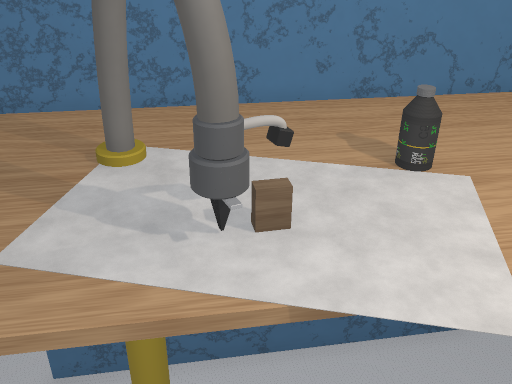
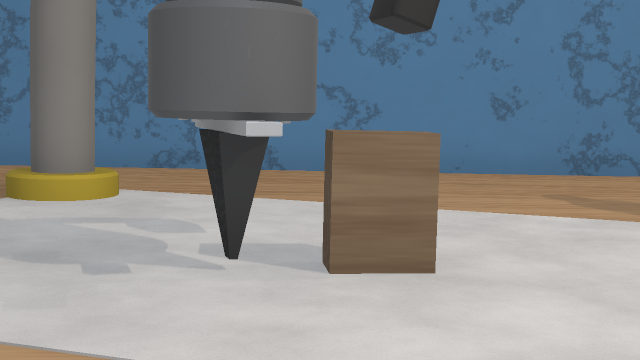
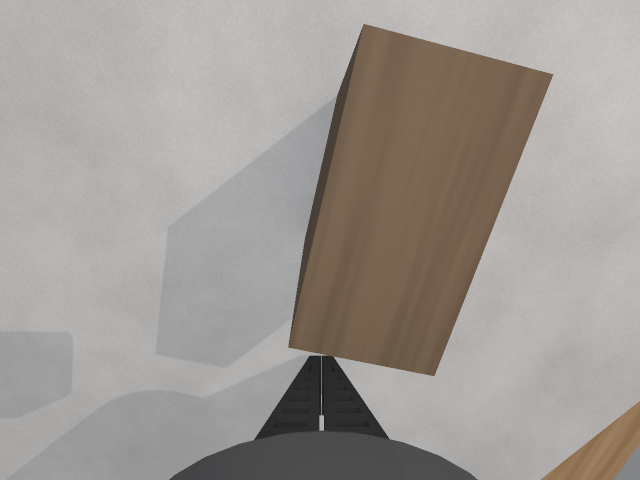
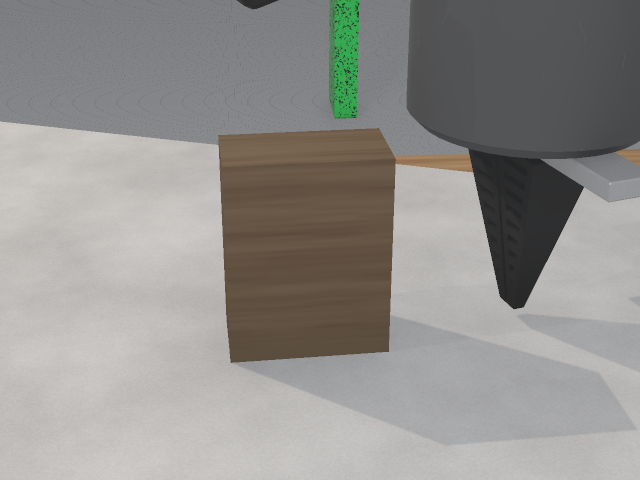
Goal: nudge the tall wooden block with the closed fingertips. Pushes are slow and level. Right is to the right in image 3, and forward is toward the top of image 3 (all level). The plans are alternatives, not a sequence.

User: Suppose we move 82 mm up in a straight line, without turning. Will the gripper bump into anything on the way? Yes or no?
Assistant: No

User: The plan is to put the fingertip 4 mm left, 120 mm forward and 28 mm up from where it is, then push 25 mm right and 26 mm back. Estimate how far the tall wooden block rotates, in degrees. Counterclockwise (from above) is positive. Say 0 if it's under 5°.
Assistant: -18

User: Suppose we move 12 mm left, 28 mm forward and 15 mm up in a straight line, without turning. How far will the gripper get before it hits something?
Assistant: All the way

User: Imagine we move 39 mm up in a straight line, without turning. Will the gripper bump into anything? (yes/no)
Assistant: no
